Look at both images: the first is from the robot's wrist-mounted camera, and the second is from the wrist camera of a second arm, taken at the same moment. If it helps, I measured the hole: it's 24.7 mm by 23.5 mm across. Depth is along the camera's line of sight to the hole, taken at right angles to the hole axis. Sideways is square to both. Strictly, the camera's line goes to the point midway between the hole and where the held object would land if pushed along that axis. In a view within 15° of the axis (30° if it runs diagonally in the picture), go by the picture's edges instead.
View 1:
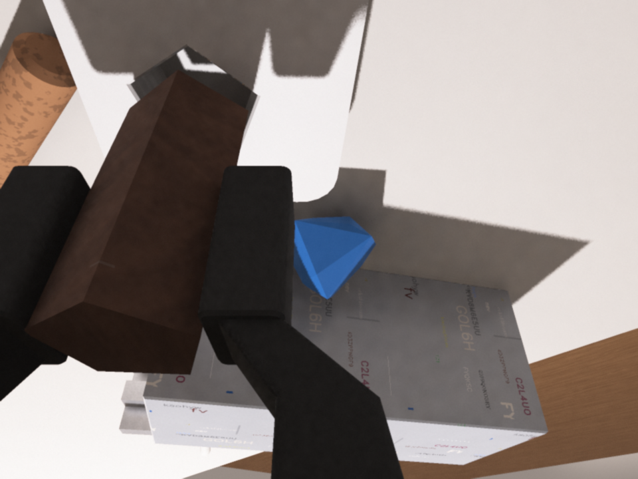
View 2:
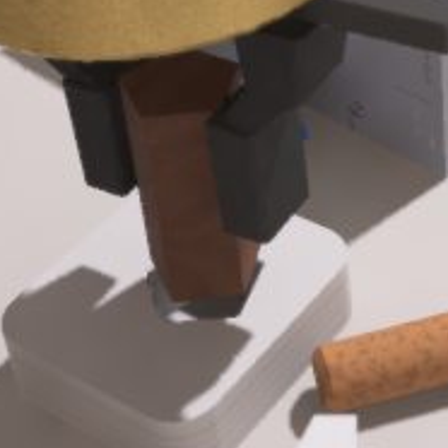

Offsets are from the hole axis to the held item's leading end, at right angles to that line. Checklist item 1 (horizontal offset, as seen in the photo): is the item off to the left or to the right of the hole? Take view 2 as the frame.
Right
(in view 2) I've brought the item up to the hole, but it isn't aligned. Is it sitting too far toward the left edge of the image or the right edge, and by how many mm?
The right edge, 1.2 mm
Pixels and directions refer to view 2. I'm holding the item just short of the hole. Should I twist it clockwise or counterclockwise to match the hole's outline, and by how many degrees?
Clockwise, 5 degrees.
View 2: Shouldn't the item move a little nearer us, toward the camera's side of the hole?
Yes
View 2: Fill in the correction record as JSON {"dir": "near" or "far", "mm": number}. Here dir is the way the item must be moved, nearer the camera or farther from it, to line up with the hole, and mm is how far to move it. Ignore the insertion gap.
{"dir": "near", "mm": 0.9}
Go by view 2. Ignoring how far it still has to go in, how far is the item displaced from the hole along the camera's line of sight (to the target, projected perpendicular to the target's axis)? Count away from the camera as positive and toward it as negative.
+0.9 mm
